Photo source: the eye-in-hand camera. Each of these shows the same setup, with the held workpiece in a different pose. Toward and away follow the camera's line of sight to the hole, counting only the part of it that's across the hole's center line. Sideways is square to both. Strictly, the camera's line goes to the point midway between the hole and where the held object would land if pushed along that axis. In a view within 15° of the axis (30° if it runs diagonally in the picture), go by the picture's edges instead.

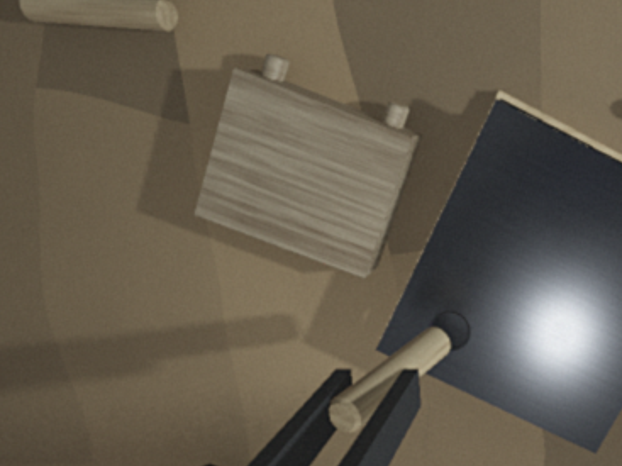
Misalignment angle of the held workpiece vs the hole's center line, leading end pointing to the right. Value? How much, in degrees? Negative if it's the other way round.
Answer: +14
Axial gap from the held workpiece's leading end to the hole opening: 0.0137 m

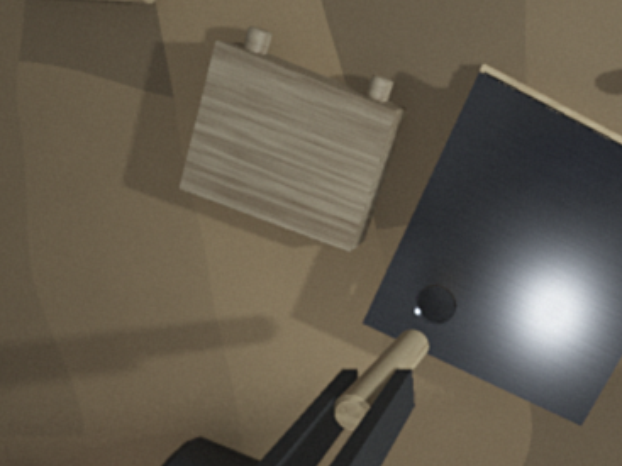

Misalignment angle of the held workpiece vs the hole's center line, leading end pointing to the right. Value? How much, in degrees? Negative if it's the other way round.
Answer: +5
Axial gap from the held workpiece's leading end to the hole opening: 0.0153 m

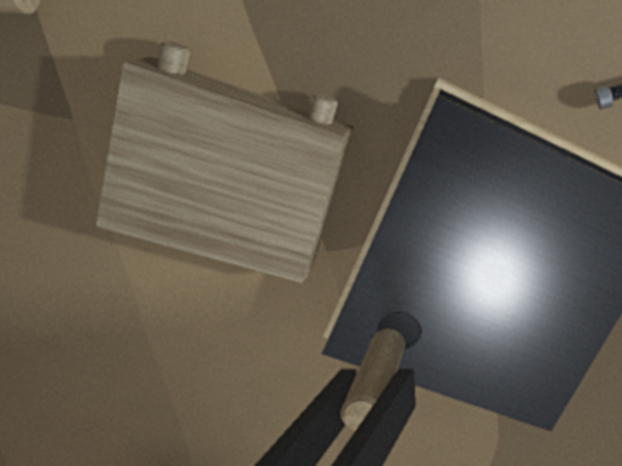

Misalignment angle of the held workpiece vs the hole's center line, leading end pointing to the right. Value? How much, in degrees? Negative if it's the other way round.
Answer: +2
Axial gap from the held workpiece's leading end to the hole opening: 0.0068 m

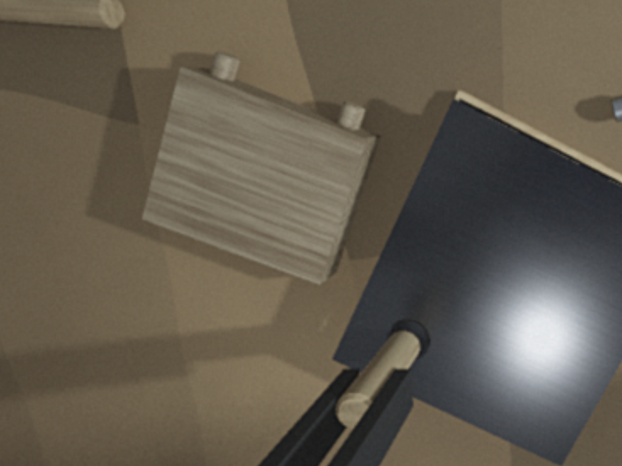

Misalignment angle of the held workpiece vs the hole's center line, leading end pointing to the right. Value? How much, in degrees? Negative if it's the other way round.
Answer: 0
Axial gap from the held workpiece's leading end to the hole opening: 0.0040 m
